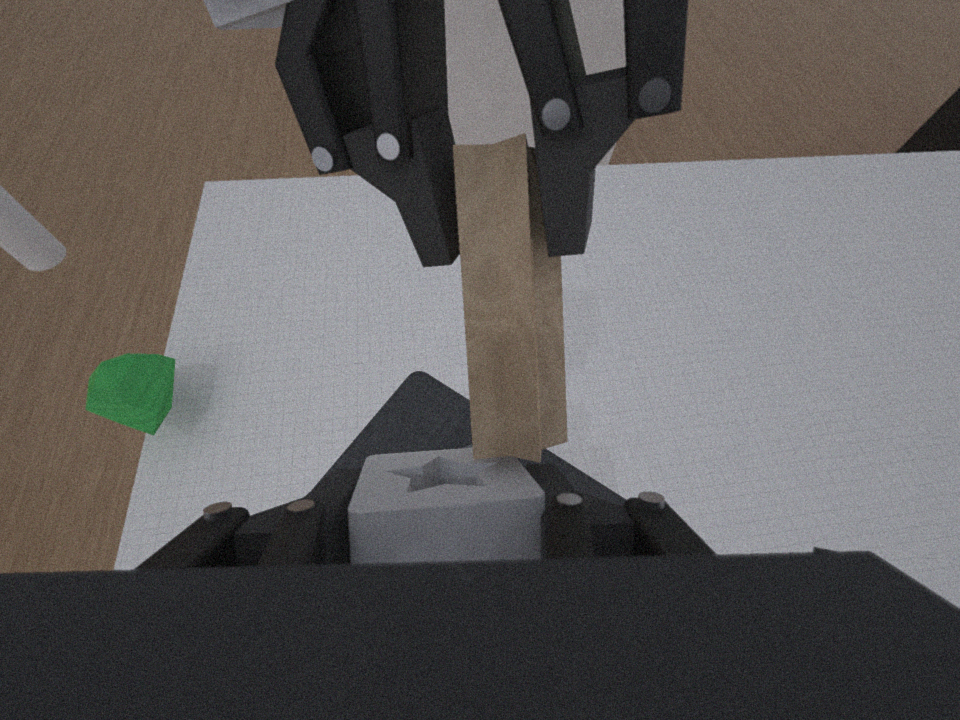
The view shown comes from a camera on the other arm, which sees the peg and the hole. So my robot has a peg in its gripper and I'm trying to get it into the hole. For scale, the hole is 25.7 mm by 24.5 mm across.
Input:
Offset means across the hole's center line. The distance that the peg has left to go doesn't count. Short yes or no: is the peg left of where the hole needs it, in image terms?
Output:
No
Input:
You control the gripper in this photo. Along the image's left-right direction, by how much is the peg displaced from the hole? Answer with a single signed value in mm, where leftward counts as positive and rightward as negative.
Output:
-17 mm
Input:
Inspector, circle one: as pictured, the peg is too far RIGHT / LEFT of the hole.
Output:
Right
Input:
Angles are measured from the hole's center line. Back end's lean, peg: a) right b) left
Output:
b
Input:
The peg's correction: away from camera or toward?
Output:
Toward the camera.
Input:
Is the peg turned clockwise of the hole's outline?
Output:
Yes.
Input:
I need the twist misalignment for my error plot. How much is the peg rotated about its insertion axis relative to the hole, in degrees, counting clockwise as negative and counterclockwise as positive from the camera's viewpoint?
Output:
-25°
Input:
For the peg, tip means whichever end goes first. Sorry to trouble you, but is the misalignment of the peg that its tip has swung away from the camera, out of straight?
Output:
Yes
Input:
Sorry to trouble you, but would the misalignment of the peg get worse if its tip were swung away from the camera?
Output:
Yes
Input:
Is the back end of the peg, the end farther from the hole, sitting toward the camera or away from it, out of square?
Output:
Toward the camera
